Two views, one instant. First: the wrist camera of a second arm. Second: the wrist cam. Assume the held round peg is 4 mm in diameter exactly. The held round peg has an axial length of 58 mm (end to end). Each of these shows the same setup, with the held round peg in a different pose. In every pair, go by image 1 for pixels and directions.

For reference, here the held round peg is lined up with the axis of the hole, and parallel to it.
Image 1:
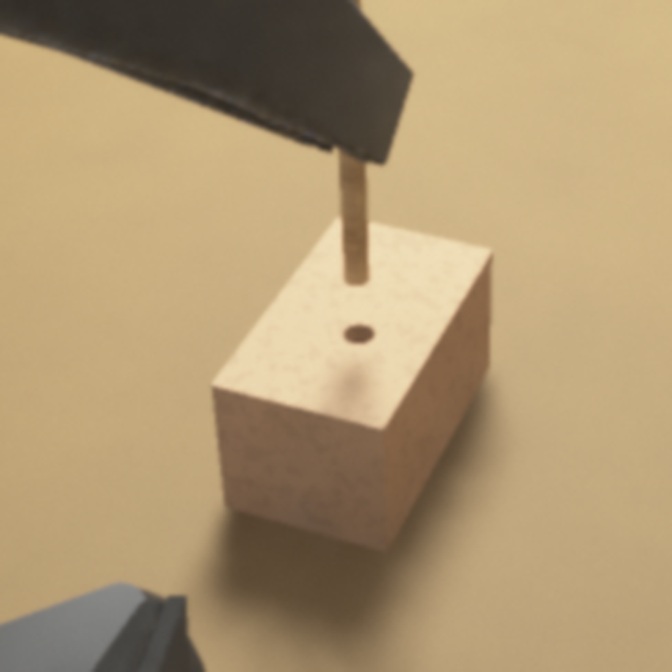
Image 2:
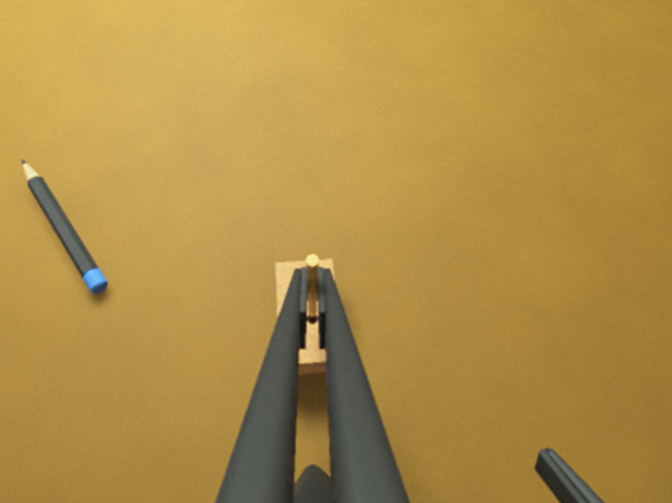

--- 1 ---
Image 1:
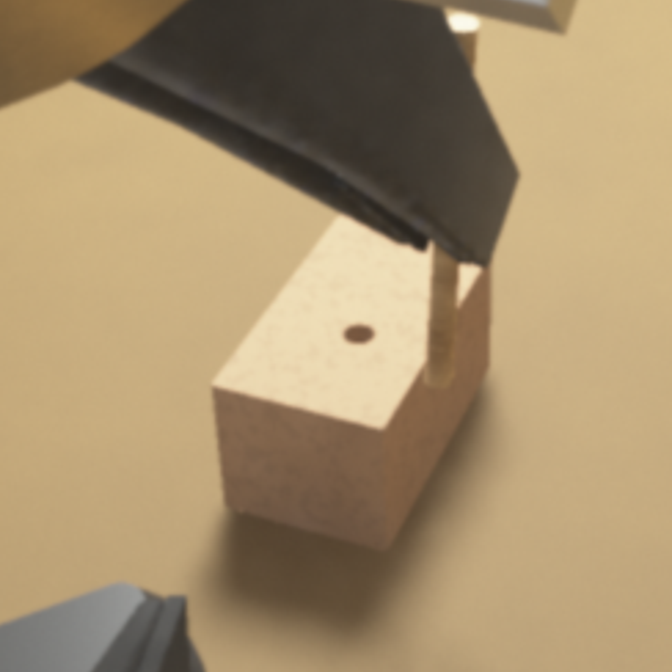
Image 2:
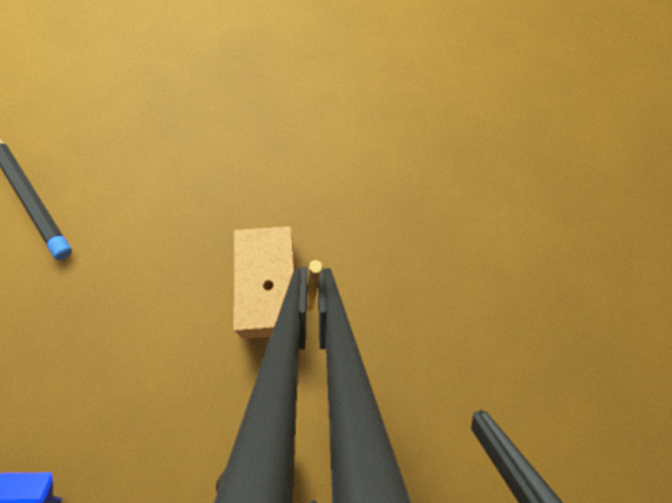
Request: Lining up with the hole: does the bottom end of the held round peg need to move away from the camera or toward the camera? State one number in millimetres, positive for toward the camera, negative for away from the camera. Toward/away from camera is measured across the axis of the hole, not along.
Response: -19.0
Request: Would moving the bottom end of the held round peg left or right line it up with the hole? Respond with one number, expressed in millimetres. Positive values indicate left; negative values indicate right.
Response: 11.6
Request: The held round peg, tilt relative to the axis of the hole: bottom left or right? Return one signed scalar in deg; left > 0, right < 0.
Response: 3
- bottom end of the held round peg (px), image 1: (438, 379)

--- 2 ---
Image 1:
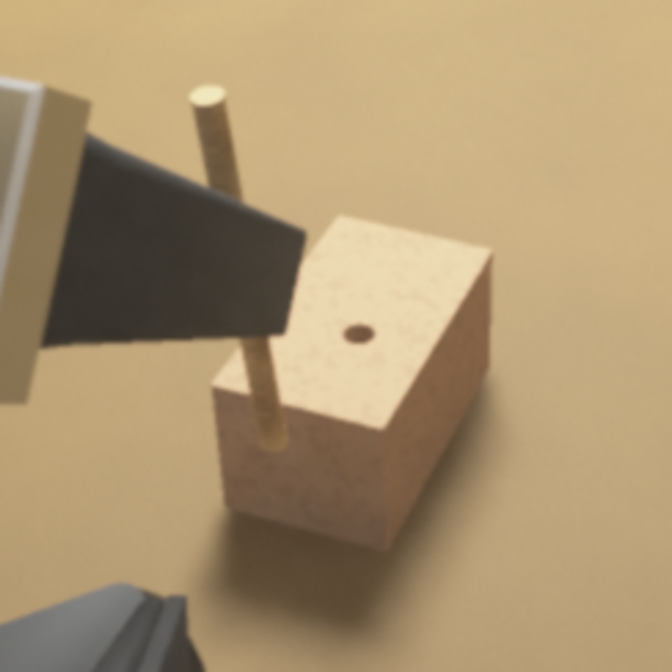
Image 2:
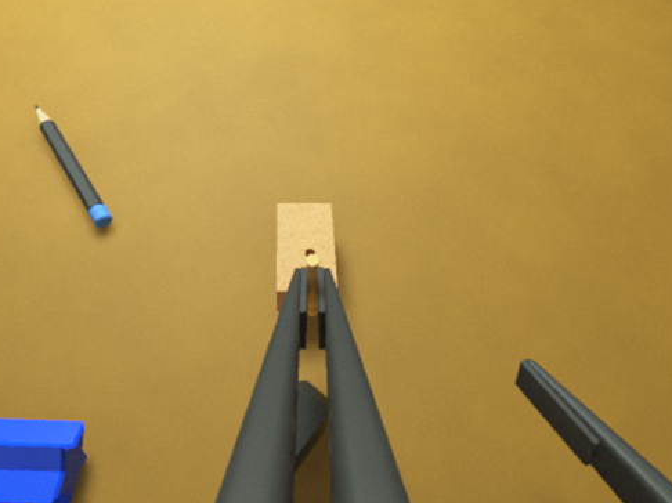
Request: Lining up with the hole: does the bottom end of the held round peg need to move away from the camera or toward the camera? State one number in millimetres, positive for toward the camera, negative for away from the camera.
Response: -26.4
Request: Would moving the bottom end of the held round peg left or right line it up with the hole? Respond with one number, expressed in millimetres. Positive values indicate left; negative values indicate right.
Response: -13.2
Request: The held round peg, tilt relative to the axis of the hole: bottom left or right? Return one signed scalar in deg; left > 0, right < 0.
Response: -5
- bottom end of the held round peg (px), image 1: (274, 442)
